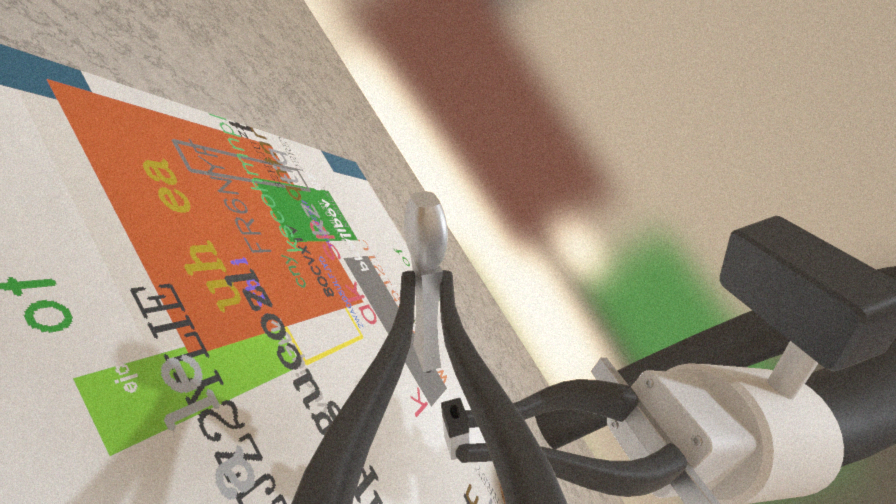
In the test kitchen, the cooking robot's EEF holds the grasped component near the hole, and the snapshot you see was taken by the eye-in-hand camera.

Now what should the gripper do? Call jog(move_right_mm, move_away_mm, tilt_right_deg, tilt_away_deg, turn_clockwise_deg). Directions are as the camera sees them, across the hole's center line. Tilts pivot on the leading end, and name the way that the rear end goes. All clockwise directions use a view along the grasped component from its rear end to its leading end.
jog(8.9, -13.1, -4, -1, 3)

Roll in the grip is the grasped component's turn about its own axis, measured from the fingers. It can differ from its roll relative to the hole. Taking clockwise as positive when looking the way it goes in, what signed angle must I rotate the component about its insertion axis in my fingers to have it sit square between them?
16.6°

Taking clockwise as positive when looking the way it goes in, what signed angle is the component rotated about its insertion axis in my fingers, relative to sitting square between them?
-16.6°

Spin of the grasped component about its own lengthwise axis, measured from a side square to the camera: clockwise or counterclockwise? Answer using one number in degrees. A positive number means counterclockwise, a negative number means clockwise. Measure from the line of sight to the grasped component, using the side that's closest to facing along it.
16.4
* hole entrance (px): [454, 411]
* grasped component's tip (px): [427, 367]
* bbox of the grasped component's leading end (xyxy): [422, 361, 432, 373]
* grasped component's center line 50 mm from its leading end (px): [425, 264]
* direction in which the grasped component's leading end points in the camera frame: [-0.01, 0.82, 0.57]
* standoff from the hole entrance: 11.7 mm
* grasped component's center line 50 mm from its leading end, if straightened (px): [414, 266]
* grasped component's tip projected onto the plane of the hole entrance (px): [429, 386]
